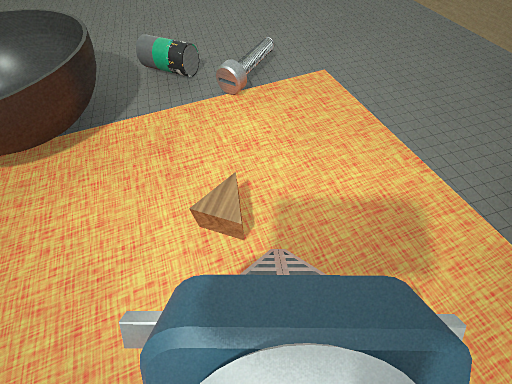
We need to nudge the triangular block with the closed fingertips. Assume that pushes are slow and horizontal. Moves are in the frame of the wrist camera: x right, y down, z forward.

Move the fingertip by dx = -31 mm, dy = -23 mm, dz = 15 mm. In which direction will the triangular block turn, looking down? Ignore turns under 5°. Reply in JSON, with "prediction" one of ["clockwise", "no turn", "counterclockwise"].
{"prediction": "clockwise"}

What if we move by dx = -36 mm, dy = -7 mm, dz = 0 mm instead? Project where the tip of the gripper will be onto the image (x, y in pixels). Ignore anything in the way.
[217, 243]
